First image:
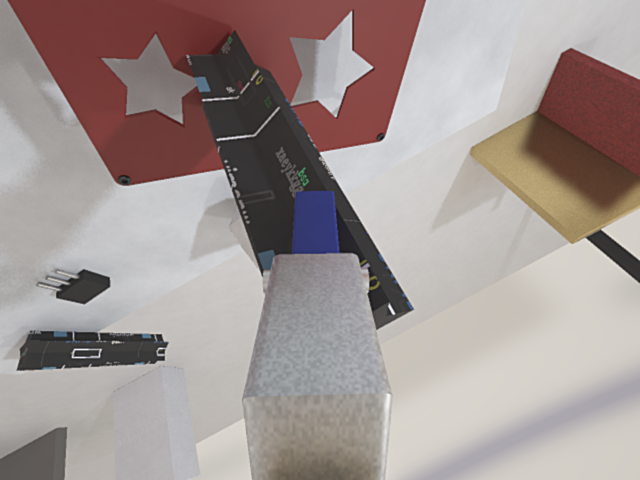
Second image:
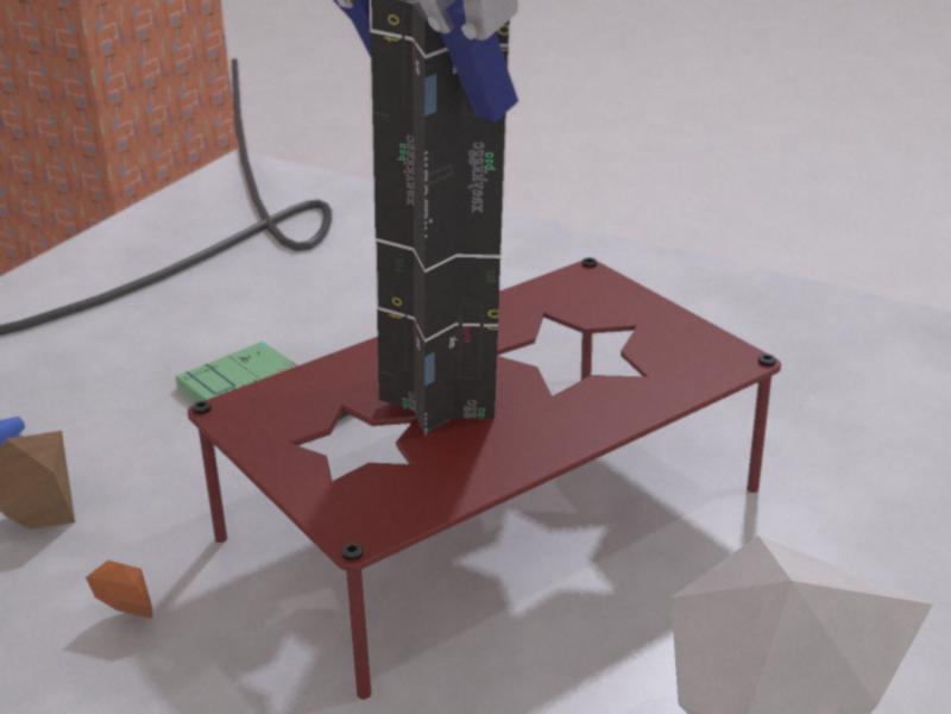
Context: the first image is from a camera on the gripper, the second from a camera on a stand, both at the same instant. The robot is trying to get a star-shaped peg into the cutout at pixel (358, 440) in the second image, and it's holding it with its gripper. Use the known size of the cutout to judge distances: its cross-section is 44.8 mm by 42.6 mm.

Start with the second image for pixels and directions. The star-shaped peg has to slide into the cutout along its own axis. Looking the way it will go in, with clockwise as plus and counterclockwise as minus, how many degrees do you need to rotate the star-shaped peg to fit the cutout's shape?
+4°
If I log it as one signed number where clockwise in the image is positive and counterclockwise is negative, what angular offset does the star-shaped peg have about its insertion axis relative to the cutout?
-4°
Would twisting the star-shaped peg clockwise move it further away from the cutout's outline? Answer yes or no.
No
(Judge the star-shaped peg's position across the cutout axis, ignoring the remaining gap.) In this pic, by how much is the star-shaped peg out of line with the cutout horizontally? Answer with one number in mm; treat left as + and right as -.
-30.4 mm
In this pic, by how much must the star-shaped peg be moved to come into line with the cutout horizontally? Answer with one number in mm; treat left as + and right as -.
+30.4 mm
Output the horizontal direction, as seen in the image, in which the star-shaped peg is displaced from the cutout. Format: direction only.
right
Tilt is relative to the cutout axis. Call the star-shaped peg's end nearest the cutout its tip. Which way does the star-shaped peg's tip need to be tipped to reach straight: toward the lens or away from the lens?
Toward the lens, by 3°.
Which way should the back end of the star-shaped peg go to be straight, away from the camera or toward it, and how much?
Away from the camera, 3 degrees.
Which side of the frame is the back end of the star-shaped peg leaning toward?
Right
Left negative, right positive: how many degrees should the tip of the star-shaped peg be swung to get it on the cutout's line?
2°
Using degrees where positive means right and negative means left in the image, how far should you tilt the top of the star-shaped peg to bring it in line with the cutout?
-2°
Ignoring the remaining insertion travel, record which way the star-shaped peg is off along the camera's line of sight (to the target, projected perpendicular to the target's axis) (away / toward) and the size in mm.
Away, 21.8 mm
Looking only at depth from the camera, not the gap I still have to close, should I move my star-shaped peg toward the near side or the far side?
Toward the near side.
